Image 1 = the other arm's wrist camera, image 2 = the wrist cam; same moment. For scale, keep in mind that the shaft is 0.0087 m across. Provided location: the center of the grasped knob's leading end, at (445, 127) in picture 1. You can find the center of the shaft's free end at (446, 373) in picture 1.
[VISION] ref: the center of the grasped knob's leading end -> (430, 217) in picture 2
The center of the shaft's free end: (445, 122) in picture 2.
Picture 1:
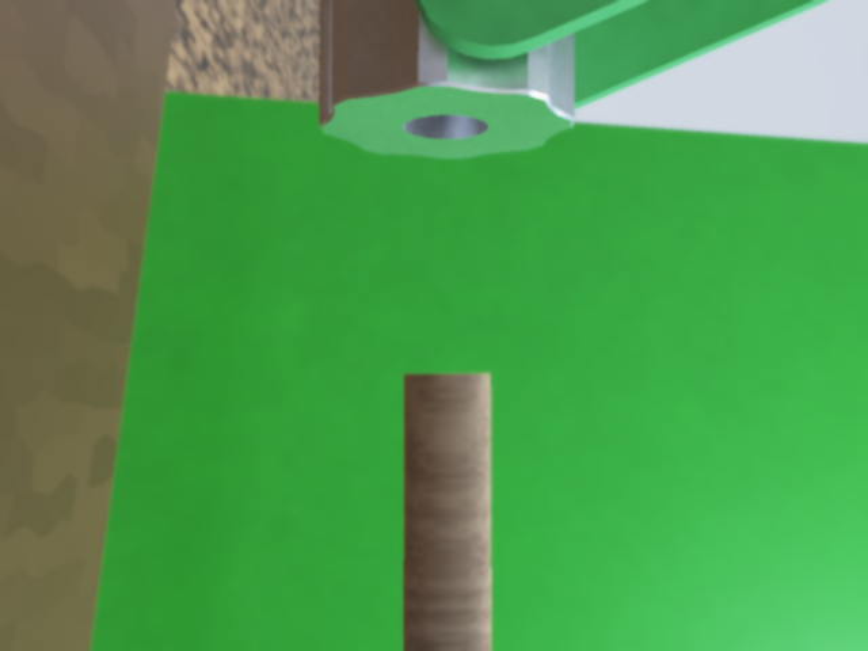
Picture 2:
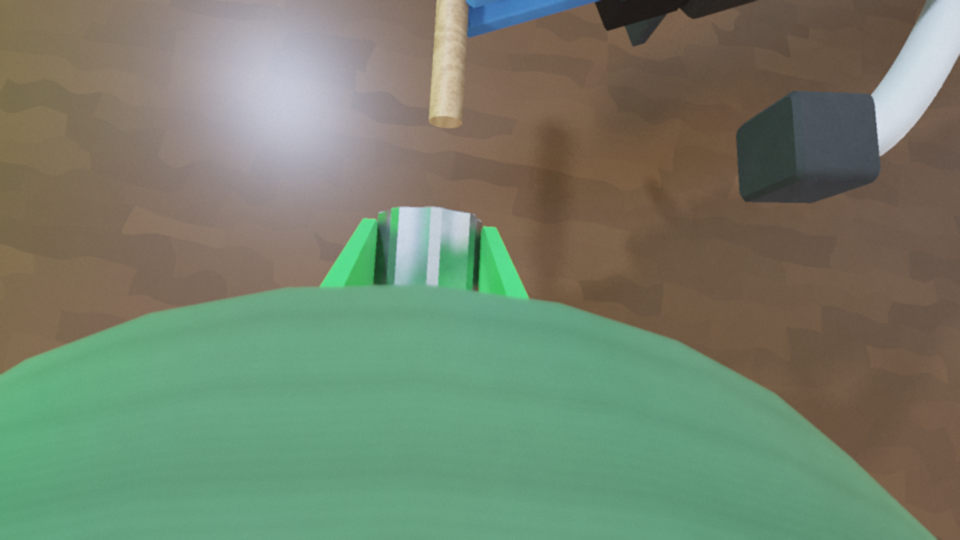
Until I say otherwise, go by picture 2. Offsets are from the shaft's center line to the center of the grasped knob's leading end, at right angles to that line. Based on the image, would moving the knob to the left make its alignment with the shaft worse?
Yes
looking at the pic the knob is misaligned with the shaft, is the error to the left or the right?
to the left
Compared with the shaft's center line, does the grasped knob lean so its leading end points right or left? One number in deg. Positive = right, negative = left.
0
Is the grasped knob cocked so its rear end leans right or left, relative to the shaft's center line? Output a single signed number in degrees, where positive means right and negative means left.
0
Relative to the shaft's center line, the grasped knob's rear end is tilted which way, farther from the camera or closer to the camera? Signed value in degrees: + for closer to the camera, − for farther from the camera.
0
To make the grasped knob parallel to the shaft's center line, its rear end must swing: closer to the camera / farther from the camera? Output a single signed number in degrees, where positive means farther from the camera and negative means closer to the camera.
0
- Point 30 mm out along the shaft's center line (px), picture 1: (446, 81)
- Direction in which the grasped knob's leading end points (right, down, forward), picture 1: [0.00, 1.00, -0.05]
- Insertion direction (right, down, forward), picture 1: [0.00, 1.00, -0.06]
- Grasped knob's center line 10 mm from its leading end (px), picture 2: (428, 255)
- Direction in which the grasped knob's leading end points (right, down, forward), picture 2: [0.05, -0.99, 0.13]
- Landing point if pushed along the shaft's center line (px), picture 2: (436, 121)
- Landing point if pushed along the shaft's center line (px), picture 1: (445, 373)
